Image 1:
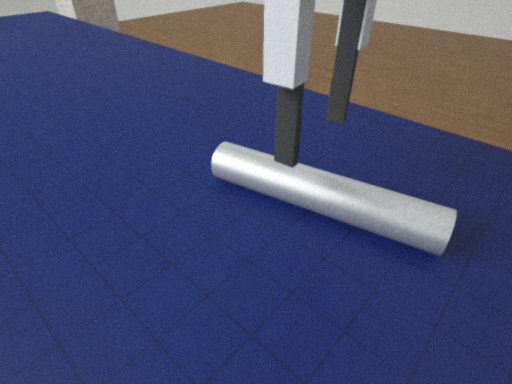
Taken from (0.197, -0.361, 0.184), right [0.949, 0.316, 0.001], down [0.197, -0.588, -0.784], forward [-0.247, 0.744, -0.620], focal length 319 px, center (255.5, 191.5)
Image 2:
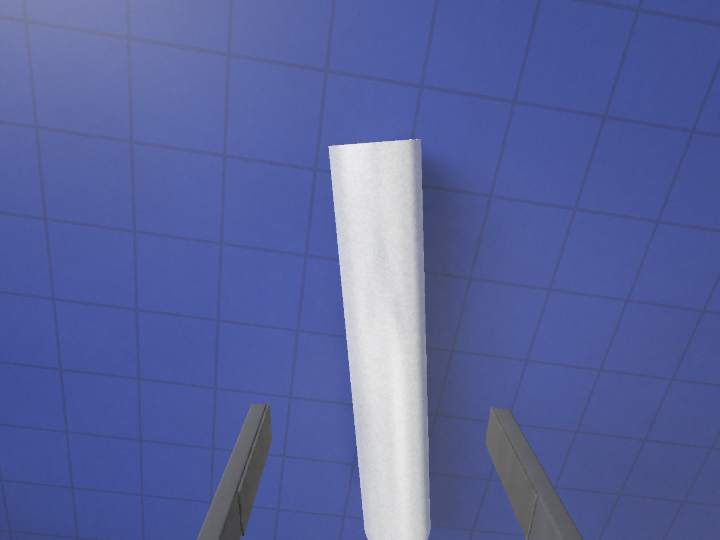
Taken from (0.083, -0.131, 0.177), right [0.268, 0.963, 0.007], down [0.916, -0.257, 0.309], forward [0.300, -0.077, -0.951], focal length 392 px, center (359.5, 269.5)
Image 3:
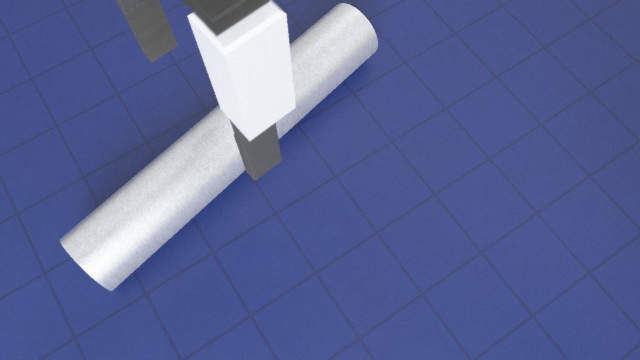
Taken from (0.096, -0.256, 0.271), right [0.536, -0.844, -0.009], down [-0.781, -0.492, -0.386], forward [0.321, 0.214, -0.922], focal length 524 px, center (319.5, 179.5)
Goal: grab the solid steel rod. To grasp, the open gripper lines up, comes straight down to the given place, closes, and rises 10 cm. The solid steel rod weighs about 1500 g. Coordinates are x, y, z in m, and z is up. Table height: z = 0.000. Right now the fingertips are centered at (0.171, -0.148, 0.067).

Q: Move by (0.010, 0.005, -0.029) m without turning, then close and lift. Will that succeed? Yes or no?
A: No
